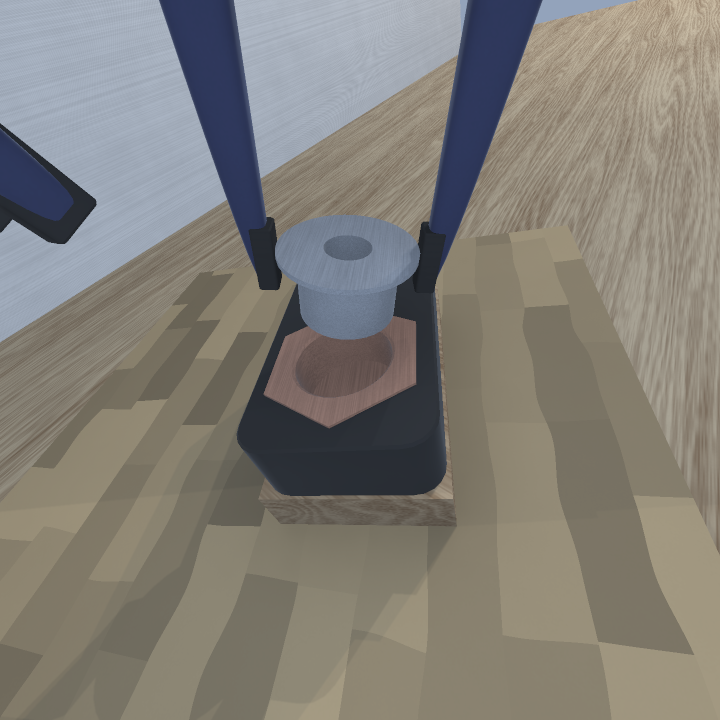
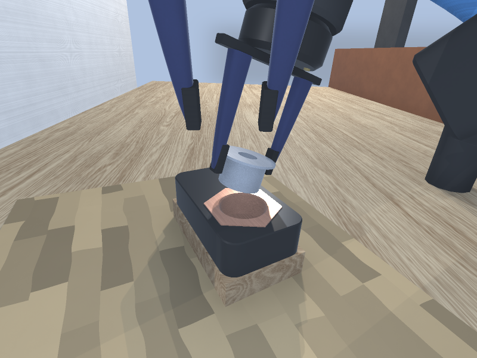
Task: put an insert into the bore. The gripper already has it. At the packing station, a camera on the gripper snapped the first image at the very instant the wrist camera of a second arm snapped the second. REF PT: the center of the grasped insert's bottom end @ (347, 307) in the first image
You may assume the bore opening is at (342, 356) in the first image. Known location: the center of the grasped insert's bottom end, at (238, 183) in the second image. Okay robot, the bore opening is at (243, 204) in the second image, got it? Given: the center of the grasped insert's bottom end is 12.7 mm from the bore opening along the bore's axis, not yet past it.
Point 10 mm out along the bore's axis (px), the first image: (335, 337)
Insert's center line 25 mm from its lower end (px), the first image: (347, 251)
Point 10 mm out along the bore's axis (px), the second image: (243, 194)
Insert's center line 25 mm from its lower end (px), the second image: (247, 157)
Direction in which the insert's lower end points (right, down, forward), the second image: [-0.28, 0.91, 0.32]
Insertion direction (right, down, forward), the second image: [-0.04, 0.90, 0.44]
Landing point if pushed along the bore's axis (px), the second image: (238, 196)
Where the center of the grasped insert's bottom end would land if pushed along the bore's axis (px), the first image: (354, 331)
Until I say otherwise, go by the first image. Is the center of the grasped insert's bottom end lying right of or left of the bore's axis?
Right
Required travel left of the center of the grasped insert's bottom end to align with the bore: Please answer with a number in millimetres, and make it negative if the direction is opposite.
+8.1
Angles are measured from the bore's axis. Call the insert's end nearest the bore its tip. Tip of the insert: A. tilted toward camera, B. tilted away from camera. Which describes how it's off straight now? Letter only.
B
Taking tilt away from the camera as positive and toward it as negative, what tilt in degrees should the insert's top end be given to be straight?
+7°
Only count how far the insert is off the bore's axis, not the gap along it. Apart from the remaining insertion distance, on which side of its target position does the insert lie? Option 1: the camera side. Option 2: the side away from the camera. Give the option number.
2
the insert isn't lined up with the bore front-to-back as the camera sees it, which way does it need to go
forward, toward the camera
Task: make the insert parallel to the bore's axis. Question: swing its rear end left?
Yes
